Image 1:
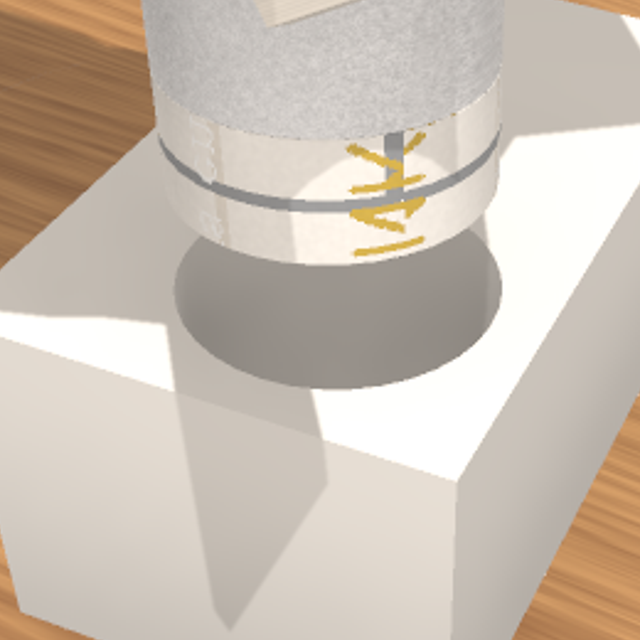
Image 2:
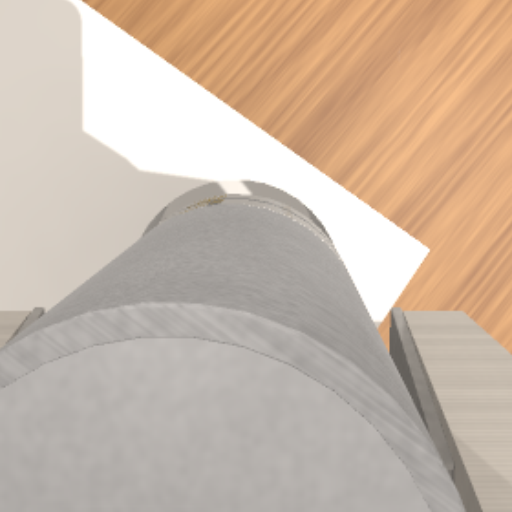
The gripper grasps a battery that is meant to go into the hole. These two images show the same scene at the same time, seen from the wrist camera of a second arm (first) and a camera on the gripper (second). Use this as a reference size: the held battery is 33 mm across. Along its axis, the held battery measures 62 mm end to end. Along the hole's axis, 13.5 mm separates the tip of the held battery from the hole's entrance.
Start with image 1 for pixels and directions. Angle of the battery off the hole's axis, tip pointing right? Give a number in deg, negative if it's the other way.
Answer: 1
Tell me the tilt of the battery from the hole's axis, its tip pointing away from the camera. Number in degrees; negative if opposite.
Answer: -3
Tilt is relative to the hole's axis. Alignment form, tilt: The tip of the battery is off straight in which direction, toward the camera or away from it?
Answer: The tip is off straight by 3° toward the camera.
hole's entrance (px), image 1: x=340, y=282
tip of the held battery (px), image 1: x=333, y=176
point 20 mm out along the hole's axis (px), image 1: x=334, y=117
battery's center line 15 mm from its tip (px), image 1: x=326, y=35
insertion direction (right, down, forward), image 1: [-0.06, 0.73, 0.68]
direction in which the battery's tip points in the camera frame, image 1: [-0.05, 0.76, 0.64]
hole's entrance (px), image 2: x=235, y=288
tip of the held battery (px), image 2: x=236, y=312
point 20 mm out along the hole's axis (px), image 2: x=234, y=323
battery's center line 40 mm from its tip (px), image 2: x=206, y=446
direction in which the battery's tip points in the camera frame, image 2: [0.00, 0.08, 1.00]
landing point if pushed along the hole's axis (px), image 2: x=237, y=290
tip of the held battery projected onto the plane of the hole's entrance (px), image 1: x=337, y=283
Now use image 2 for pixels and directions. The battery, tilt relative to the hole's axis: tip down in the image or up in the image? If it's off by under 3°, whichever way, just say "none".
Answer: none
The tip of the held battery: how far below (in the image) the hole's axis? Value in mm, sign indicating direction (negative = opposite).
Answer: 0.4
